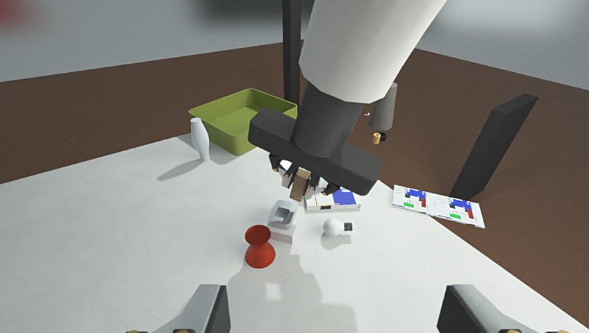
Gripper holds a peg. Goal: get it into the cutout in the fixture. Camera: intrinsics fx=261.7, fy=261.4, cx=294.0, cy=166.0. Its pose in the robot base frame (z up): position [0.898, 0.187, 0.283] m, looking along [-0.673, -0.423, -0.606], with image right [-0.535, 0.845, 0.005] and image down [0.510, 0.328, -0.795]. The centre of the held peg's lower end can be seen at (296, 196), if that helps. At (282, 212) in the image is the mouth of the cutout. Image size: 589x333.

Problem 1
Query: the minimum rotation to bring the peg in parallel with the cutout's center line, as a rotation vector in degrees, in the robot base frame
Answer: [9, 7, 0]
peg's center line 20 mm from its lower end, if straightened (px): (297, 185)
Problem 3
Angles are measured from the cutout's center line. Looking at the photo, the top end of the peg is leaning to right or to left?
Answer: right
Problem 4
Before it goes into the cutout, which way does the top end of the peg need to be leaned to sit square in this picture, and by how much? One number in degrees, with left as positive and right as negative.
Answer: 11.2°
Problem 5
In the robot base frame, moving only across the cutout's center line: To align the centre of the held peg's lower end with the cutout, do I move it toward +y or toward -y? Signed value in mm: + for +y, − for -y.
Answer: -10.6
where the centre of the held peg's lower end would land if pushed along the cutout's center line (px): (296, 206)
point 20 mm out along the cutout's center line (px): (281, 201)
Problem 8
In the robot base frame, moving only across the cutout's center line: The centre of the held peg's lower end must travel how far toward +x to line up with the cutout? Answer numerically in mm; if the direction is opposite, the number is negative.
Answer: 19.0
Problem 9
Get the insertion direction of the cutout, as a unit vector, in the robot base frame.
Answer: [0.00, 0.00, -1.00]
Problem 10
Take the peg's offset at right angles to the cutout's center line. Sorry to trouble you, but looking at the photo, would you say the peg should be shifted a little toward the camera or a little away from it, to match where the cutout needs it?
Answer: toward
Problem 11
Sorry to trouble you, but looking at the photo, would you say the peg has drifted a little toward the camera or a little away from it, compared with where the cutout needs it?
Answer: away
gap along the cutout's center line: 18.7 mm
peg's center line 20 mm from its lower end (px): (300, 185)
